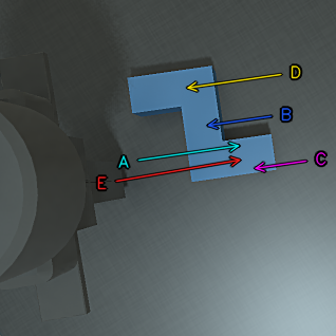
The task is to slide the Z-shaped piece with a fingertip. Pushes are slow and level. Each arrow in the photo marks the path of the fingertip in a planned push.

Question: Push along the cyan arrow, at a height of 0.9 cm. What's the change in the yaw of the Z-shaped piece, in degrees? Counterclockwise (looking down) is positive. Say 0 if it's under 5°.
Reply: 27

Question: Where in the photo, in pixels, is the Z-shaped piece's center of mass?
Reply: (204, 125)

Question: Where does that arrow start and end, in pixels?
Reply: From (138, 160) to (238, 145)
